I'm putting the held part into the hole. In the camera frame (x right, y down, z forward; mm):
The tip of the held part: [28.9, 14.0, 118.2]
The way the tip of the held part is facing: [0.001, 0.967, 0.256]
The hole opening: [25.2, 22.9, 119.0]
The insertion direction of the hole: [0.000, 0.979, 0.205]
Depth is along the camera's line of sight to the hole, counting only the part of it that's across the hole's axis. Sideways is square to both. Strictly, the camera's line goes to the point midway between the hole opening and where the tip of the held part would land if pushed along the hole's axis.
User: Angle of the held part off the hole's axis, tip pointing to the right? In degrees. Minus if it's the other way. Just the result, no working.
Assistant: -1
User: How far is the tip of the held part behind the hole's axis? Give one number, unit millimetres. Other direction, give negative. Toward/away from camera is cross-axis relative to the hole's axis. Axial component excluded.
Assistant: 2
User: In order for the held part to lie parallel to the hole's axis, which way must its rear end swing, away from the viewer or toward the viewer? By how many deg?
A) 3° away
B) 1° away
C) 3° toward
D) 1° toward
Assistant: A
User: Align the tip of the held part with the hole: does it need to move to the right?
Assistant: No
